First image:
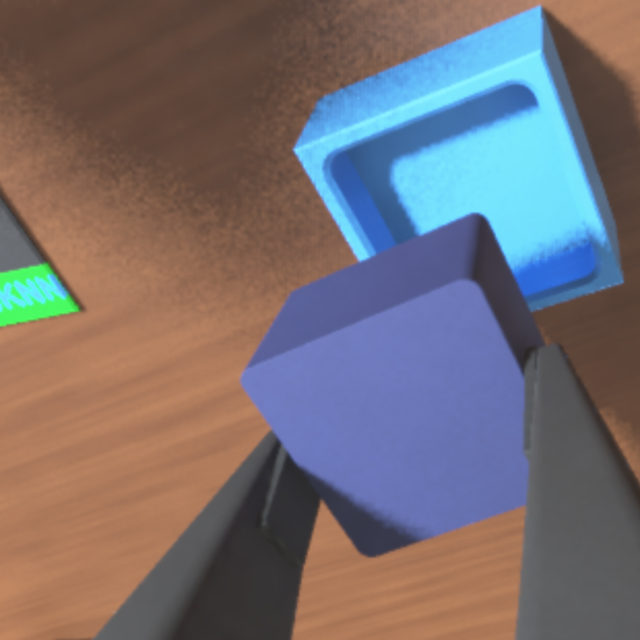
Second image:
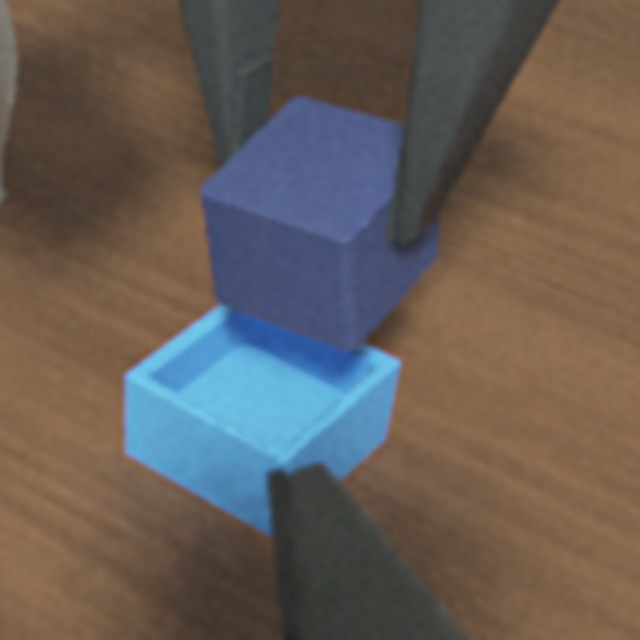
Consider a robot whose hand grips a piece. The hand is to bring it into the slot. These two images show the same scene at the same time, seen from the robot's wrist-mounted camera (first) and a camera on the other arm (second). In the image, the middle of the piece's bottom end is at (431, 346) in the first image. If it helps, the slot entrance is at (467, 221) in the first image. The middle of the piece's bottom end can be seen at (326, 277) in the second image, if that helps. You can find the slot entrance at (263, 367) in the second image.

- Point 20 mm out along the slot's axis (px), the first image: (458, 298)
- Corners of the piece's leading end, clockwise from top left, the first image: (283, 294), (483, 207), (569, 394), (388, 462)
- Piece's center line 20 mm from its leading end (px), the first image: (415, 424)
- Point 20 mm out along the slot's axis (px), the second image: (273, 272)
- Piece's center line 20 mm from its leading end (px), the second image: (320, 175)
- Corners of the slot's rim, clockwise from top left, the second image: (146, 373), (248, 297), (379, 362), (281, 445)
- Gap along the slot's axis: 18.9 mm
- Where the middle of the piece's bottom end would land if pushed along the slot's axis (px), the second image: (314, 366)
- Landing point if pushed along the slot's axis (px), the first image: (443, 271)
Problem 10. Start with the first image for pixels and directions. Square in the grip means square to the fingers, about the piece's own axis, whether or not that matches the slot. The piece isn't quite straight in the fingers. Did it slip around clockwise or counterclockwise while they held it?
It slipped around counterclockwise, 3 degrees.
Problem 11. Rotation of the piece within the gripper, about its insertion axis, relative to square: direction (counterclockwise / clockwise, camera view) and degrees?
counterclockwise, 3°
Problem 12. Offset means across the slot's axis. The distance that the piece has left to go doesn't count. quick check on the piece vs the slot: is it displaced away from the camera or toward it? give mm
away from the camera, 8.9 mm
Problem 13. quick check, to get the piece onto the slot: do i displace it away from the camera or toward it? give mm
toward the camera, 8.9 mm
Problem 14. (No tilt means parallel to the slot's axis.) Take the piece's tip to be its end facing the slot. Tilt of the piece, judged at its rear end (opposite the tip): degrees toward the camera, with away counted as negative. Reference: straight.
10°
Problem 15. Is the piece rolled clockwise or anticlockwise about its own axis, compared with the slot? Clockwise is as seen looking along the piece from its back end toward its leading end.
Anticlockwise
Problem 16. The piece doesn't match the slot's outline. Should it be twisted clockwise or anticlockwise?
clockwise
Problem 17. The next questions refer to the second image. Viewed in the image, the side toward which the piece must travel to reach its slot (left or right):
Left
